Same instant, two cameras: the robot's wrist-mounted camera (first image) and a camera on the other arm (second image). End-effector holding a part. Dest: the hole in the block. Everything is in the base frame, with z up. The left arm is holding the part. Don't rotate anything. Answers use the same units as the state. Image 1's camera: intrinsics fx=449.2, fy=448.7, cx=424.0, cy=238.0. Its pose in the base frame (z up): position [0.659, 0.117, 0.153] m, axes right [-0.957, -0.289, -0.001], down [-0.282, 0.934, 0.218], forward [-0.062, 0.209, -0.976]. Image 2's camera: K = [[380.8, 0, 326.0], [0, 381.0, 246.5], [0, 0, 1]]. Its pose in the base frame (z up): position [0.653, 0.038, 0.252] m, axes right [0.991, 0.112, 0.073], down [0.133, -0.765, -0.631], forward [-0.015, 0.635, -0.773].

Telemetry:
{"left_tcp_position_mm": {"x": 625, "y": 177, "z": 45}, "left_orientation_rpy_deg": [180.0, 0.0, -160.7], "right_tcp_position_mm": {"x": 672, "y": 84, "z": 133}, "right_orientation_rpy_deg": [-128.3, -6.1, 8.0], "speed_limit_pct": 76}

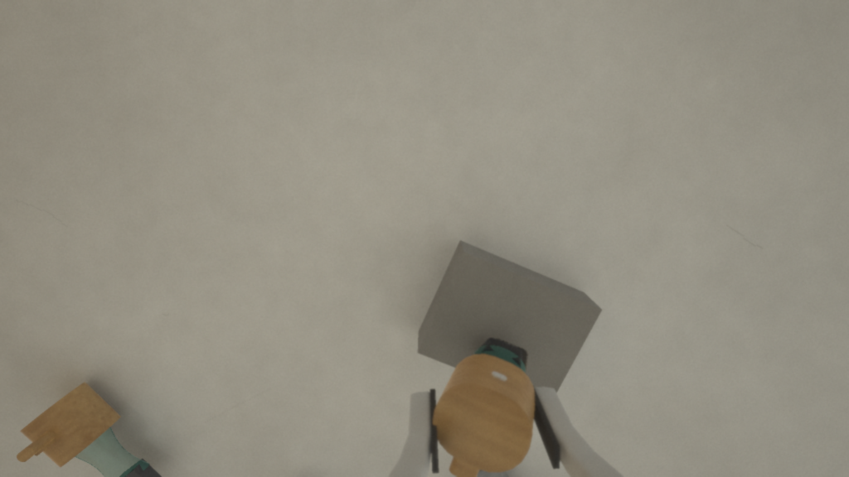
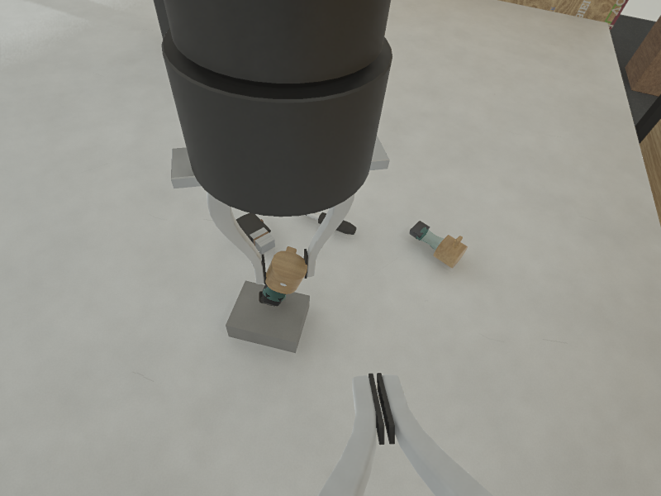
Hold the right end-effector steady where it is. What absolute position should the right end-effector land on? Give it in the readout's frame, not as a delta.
{"x": 672, "y": 84, "z": 133}

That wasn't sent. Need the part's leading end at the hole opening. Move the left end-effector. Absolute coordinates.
{"x": 623, "y": 179, "z": 43}
